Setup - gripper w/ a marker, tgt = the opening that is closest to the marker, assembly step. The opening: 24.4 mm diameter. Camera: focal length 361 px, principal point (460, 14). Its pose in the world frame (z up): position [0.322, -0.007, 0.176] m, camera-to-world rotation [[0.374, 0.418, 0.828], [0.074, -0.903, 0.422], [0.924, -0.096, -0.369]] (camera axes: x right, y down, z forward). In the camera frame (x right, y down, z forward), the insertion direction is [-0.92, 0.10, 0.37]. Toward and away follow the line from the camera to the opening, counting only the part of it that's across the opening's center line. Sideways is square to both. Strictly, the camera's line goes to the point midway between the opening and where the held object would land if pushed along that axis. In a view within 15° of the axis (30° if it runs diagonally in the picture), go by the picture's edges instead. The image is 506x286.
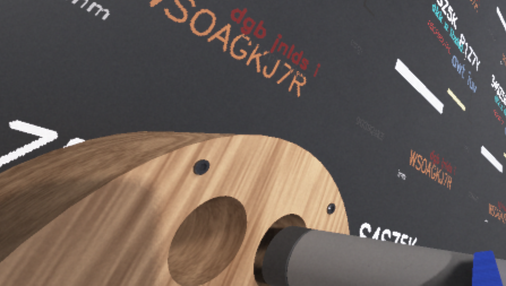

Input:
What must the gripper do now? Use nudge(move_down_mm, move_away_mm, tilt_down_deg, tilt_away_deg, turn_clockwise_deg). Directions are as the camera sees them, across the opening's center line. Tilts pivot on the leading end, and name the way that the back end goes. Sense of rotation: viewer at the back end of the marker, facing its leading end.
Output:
nudge(-1.2, 1.7, 0, 1, 0)
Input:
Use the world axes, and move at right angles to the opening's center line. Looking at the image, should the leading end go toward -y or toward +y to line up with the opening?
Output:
+y
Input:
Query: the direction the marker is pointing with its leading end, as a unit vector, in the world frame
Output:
[0.02, 0.00, -1.00]
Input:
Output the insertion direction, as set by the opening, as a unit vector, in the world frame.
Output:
[0.00, 0.00, -1.00]
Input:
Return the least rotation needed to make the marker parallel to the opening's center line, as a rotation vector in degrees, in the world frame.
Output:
[0, 1, 0]
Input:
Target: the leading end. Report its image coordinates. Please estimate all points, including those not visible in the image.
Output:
(282, 254)
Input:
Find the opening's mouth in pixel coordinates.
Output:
(282, 250)
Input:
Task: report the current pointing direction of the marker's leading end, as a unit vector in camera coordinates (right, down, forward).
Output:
[-0.92, 0.10, 0.38]
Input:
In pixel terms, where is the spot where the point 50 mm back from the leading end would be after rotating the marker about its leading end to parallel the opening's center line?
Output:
(399, 277)
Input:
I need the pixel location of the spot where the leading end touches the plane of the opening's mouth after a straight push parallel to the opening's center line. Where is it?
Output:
(277, 253)
